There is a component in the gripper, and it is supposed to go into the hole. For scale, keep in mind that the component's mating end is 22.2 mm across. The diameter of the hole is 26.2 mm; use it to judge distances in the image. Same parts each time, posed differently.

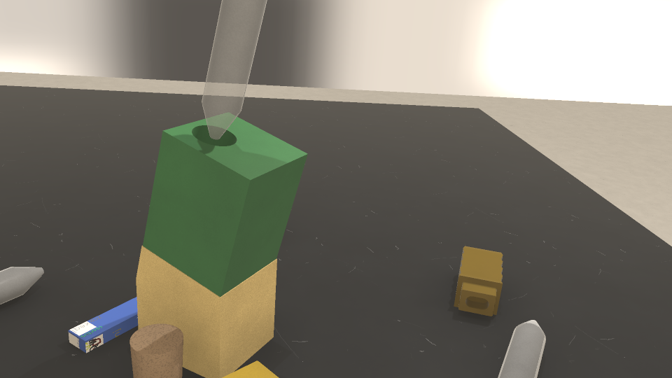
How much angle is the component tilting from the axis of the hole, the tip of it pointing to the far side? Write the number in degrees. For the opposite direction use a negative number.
0

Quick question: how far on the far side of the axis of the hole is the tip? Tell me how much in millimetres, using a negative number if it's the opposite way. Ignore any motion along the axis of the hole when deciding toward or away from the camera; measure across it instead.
-6
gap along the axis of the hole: 1 mm

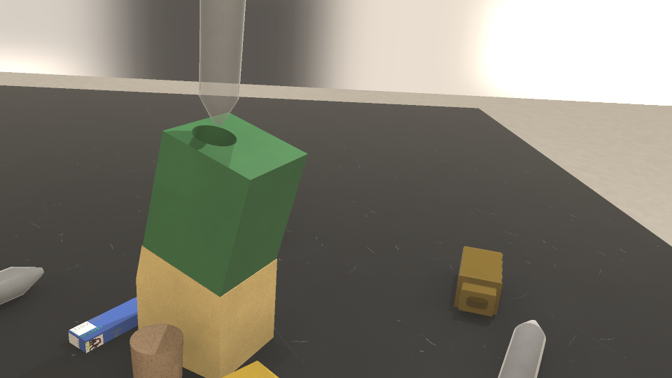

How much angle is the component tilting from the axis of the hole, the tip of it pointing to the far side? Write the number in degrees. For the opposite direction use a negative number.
+17

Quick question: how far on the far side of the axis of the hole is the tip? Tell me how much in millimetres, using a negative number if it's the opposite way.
+5
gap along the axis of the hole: 6 mm

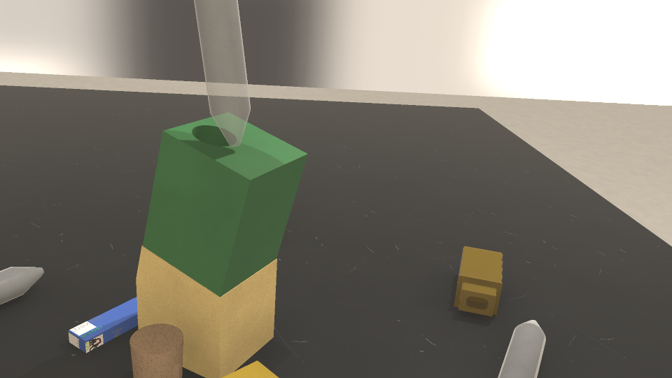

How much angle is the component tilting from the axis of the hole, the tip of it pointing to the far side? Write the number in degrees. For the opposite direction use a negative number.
-9

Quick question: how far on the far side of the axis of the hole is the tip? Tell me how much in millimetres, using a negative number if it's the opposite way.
-14
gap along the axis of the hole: 3 mm
